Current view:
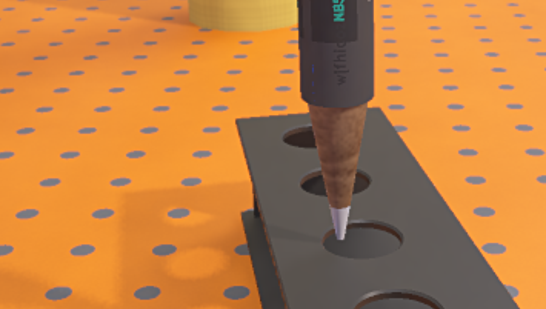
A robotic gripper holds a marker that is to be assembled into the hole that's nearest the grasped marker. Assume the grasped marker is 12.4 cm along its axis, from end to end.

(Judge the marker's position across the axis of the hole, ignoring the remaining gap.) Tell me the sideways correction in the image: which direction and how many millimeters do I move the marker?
Right, 4.4 mm

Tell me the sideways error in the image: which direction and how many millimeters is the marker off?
Left, 4.4 mm

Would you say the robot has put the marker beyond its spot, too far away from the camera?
No
